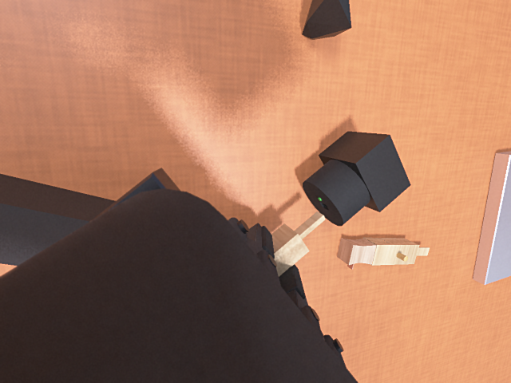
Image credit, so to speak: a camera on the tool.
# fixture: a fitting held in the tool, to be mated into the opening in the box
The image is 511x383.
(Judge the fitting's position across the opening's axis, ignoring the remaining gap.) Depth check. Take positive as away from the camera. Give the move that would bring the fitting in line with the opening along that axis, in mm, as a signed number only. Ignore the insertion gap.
+4.3

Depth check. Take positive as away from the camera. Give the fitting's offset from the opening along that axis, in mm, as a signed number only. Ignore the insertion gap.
-4.3

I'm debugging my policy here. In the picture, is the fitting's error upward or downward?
Downward

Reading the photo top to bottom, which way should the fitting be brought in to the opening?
Toward the top
